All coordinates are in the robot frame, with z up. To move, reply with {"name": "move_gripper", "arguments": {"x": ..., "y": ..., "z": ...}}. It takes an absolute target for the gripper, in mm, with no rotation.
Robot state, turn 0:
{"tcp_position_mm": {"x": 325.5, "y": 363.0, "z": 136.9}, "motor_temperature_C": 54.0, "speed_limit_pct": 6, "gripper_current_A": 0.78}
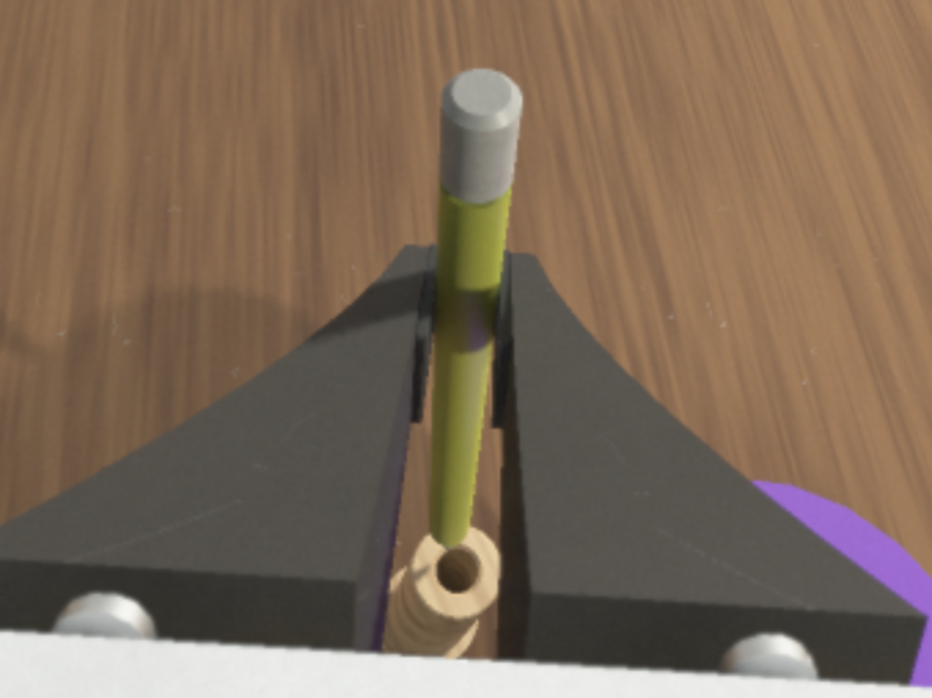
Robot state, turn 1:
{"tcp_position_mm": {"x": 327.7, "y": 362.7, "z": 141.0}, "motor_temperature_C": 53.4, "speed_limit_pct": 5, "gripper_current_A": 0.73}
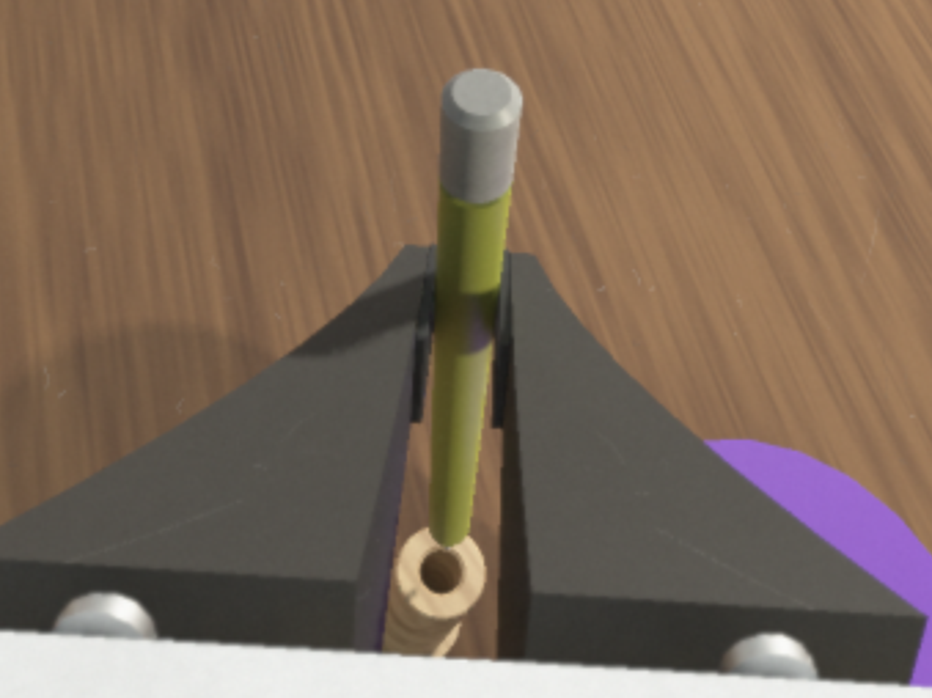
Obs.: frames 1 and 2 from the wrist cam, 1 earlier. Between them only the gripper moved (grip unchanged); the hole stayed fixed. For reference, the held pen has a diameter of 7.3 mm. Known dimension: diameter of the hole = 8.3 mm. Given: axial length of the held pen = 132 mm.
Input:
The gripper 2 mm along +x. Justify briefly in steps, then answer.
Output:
Now at {"x": 327.7, "y": 362.7, "z": 141.0}
Move by {"x": 2.0, "y": 0.0, "z": 0.0}
x: 327.7 + 2.0 = 329.7
y: 362.7 + 0.0 = 362.7
z: 141.0 + 0.0 = 141.0
=> {"name": "move_gripper", "arguments": {"x": 329.7, "y": 362.7, "z": 141.0}}
